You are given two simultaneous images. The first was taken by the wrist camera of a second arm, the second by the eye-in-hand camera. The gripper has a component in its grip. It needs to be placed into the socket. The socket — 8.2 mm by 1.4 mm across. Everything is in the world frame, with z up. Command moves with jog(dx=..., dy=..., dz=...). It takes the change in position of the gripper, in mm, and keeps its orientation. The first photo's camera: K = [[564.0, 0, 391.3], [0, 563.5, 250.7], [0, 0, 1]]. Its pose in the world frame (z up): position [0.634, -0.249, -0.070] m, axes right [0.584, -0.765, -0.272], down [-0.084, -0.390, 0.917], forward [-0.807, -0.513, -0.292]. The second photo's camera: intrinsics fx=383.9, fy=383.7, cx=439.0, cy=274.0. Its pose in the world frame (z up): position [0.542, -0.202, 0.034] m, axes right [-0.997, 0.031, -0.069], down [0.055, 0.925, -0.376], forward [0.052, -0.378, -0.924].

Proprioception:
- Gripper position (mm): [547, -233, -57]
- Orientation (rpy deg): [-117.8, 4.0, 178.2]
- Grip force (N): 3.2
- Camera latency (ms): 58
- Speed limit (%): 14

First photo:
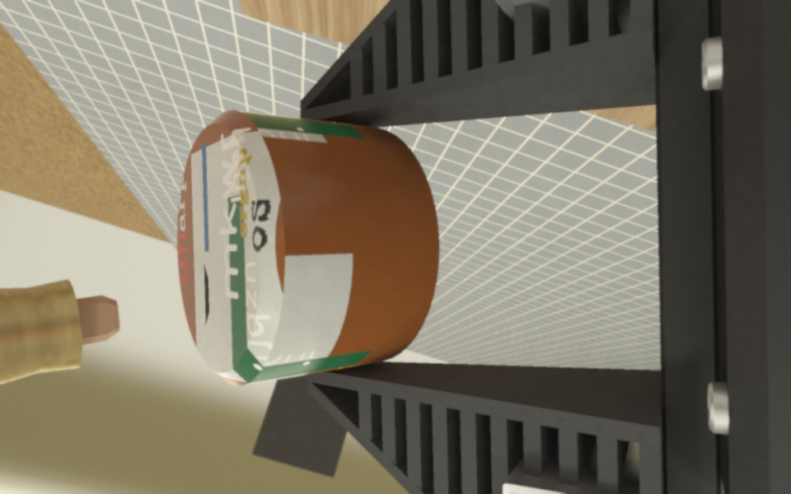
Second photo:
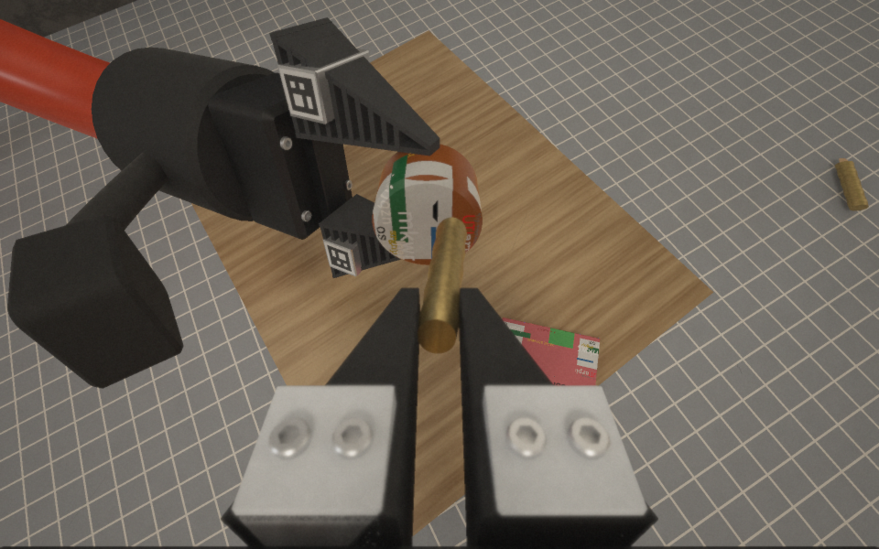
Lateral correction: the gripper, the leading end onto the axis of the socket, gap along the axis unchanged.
jog(dx=6, dy=1, dz=-2)
